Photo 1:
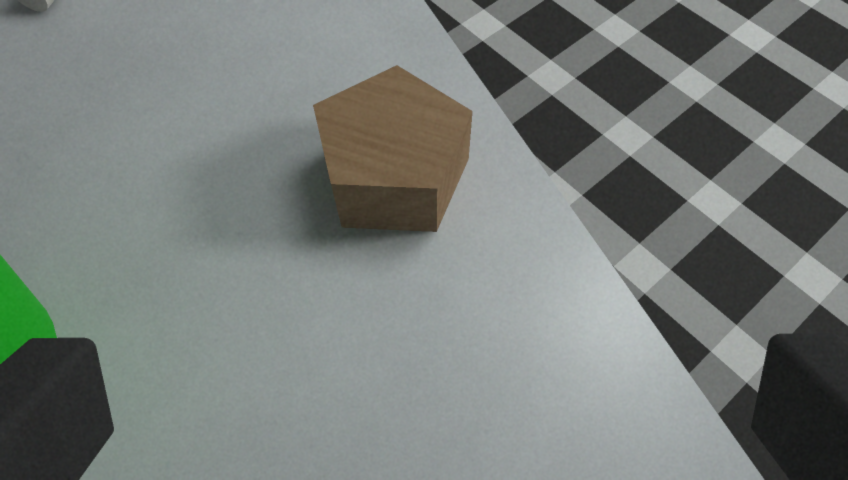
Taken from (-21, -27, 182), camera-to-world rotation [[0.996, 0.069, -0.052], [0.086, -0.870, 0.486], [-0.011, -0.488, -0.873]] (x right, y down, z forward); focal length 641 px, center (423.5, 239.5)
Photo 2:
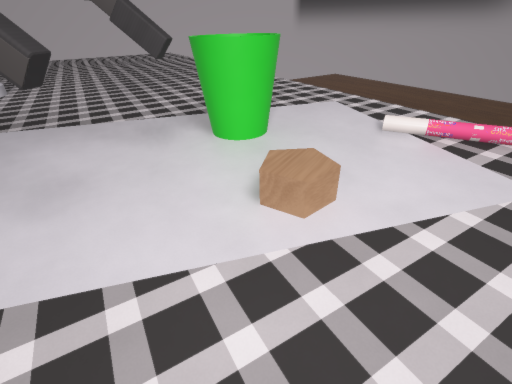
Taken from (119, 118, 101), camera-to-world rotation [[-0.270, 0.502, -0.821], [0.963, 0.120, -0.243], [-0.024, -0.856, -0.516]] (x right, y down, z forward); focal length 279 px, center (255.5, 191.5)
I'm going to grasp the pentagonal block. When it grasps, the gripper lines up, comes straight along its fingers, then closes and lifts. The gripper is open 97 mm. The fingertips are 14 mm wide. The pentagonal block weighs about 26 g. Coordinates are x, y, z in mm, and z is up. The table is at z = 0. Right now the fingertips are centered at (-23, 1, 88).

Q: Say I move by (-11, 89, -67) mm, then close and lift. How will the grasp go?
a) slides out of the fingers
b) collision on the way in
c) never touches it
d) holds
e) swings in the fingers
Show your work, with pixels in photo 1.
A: Open fingertips: (261, 162) and (575, 159)
Their height above the table: 21 mm
Way in: clear.
The fingers overlap it by 13 mm from their tips.
Width at the pads: 40 mm
Once gripped, the pads press on it about 25° from head-on.
Weight: about 26 g
Center of mass: (392, 153)
The pads can hold that.
Answer: d
